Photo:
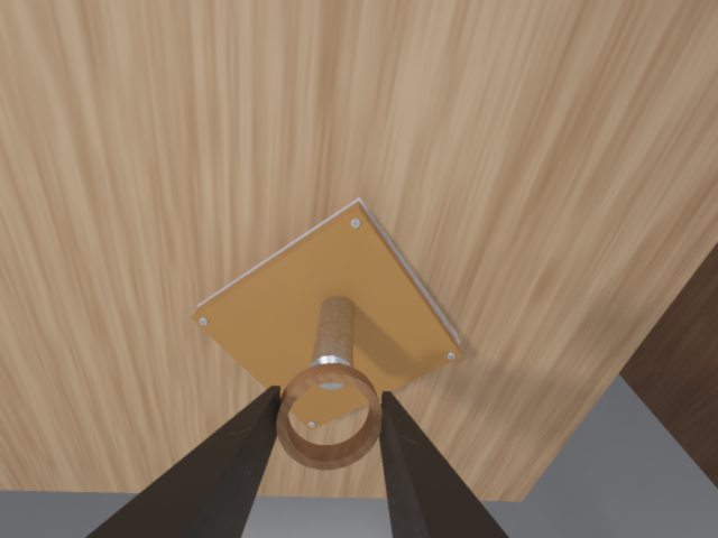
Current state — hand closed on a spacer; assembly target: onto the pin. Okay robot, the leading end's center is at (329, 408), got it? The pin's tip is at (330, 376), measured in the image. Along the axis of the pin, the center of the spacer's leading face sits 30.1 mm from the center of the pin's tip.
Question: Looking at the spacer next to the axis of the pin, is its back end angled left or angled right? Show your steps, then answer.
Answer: Leading end at (329, 408)
10 mm back along its center line: (330, 425)
If it were straight, that would be at (326, 432)
The difference has a component of 3.3 px right
At about 3.04 px/mm, that's 3.3 / 3.04 = 1.1 mm
Its back end leans asin(1.1 / 10) = 6° that way, so its leading end points left
Answer: Right
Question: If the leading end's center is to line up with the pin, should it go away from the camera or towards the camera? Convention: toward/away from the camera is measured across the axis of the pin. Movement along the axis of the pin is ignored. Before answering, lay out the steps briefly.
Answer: Leading end at (329, 408), pin at (330, 376)
Gap along the axis ≈ 30.1 mm
Pushed straight on, it lands at (334, 353)
Its miss has a component of 23.5 px towards the camera
Scale that way ≈ 1.77 px/mm
Offset = 23.5 / 1.77 = 13.3 mm
Answer: Away
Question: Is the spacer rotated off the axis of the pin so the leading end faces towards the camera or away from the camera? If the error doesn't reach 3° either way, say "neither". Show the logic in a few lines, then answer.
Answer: Leading end at (329, 408)
10 mm back along its center line: (330, 425)
If it were straight, that would be at (326, 432)
The difference has a component of 6.2 px towards the camera
At about 2.11 px/mm, that's 6.2 / 2.11 = 2.9 mm
Its back end leans asin(2.9 / 10) = 17° that way, so its leading end points away from the camera
Answer: Away
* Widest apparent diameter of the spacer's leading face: 100 px
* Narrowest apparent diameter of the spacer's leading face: 89 px
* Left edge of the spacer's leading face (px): (278, 407)
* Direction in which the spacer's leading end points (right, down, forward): [-0.14, -0.18, 0.97]
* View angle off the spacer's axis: 31°
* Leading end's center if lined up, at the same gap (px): (325, 434)
